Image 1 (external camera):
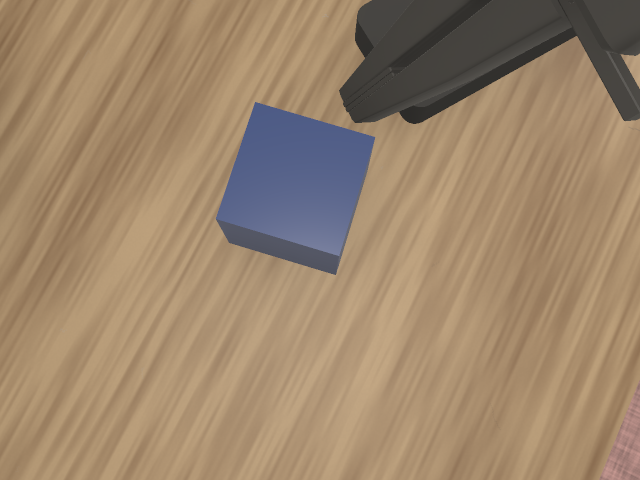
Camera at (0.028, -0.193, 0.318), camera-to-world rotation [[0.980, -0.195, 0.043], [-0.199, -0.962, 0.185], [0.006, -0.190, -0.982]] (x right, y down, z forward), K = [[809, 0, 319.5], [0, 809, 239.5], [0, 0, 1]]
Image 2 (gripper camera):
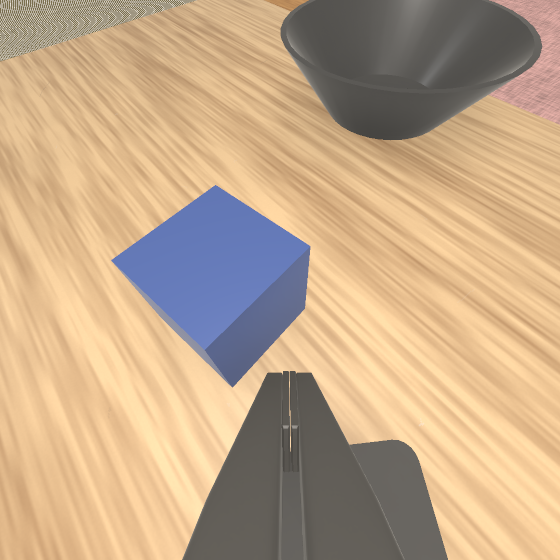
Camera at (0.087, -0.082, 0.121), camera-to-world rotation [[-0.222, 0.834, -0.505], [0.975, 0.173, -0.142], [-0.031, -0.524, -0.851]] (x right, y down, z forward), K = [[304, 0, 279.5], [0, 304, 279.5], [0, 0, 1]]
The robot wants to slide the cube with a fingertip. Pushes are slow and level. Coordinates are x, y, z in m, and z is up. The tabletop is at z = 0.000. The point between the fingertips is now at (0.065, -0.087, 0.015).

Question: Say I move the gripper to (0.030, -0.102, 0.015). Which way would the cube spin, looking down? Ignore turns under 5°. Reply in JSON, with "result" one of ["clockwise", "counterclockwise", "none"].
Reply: {"result": "counterclockwise"}
